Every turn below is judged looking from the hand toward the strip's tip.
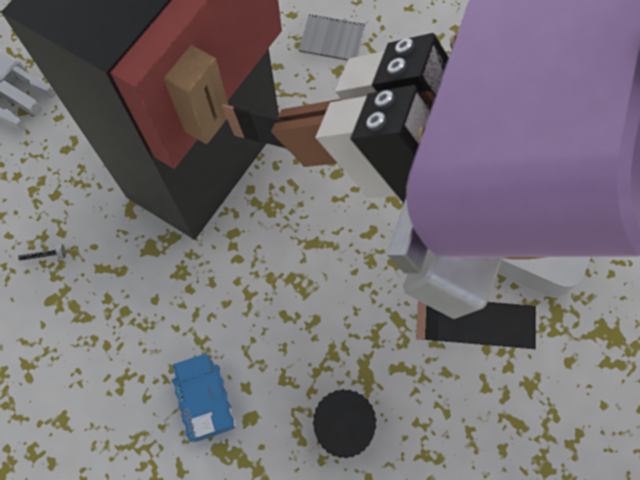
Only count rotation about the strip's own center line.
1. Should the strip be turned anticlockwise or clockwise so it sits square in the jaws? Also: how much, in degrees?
8° clockwise
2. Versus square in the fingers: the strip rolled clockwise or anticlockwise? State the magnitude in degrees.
8° anticlockwise
